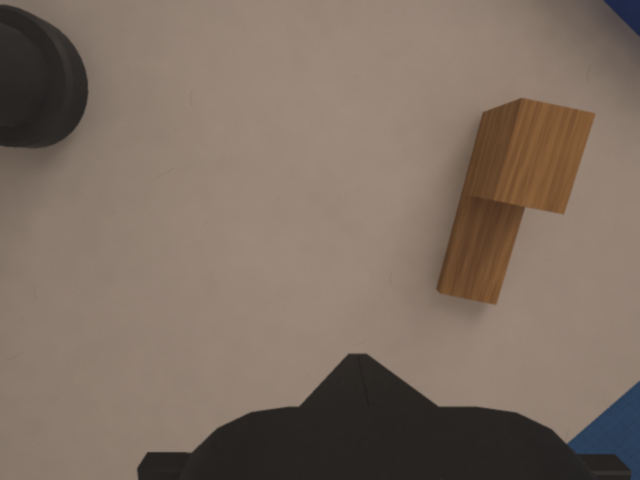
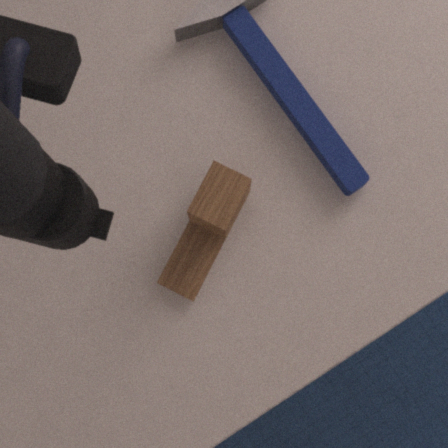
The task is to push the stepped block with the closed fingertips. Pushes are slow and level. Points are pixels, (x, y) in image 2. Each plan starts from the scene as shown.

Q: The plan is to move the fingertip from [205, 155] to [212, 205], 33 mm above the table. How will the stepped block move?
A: It slides, and turns clockwise by about 10° (seen from above).

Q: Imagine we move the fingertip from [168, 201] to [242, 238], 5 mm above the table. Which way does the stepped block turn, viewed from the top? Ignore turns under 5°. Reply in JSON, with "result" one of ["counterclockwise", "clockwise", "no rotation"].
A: {"result": "counterclockwise"}

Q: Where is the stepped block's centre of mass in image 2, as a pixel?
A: [214, 213]

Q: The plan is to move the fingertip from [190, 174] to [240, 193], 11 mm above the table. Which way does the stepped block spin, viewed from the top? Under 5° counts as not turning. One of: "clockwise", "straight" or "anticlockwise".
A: clockwise
